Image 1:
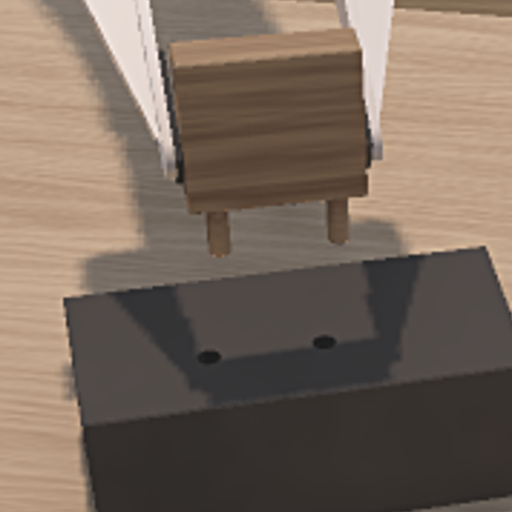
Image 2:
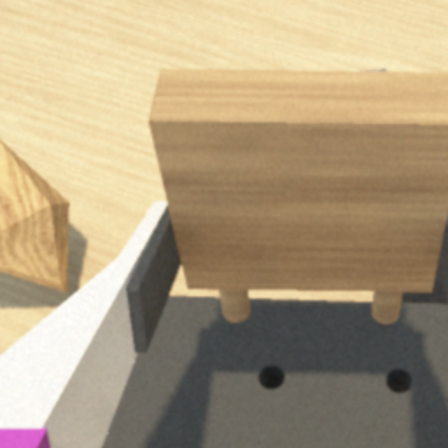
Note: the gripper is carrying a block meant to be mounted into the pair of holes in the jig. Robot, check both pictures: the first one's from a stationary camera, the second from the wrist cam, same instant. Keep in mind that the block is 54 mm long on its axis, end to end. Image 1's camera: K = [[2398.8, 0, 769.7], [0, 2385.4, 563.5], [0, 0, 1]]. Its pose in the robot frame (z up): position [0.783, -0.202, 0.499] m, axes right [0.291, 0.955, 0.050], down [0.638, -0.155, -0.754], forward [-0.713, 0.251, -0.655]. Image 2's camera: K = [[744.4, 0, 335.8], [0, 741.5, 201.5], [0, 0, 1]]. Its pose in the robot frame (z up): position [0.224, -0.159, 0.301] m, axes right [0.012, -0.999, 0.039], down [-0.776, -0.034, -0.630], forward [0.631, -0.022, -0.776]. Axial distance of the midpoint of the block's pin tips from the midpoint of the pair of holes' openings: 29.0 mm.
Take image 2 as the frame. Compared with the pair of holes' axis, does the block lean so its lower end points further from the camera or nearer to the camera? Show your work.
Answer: If it were straight, the block would be seen about 31° from end-on
It's seen about 32° from end-on
Its back end leans 32 - 31 = 1° further from the camera, so its lower end points nearer to the camera
Final answer: nearer
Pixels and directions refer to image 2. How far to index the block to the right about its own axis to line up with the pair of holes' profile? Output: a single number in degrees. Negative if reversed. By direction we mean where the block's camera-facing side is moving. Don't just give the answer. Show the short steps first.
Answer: Across its lower end, its midline runs from (223, 312) to (398, 313)
Matched to the pair of holes, that would run from (223, 311) to (398, 314)
So it's rolled about 1° to the right
Final answer: -1
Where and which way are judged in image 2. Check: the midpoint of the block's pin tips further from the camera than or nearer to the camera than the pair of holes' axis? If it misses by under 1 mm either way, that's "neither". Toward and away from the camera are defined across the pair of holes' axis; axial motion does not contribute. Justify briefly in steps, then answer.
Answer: Image 2: lower end at (311, 313), pair of holes at (335, 379)
Image 1: lower end at (280, 246), pair of holes at (267, 349)
Let g be the gap along the axis, d the offset away from image 2's camera, and s the offset to the right in image 2
s ≈ -5.6 mm
In image 2 it looks 11.7 mm out along the axis: 0.43 g + 0.9 d + 0.03 s = 11.7
In image 1 it looks 24.2 mm out along the axis: 0.81 g - 0.58 d - 0.03 s = 24.2
Solving: g = 29.1 mm, d = -0.7 mm
Final answer: neither
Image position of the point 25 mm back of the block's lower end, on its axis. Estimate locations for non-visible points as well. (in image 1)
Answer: (273, 156)
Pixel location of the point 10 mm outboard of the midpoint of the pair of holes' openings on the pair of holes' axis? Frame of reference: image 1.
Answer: (263, 316)
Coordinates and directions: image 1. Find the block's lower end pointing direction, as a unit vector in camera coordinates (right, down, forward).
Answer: [-0.08, 0.74, 0.67]
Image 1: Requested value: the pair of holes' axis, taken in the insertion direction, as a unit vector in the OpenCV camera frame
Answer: [-0.05, 0.75, 0.65]
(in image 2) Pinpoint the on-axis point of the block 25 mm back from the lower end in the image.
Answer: (310, 229)
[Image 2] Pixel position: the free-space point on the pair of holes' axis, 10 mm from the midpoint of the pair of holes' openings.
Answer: (337, 357)
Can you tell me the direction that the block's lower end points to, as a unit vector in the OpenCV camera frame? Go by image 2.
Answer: [-0.02, 0.66, 0.75]
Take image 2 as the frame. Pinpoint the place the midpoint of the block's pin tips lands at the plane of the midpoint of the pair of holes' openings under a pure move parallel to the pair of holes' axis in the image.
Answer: (309, 381)
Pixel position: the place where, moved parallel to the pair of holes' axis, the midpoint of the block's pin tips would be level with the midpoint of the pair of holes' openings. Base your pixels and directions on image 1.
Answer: (290, 345)
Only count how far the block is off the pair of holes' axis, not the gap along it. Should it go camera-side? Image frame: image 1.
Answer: Yes.
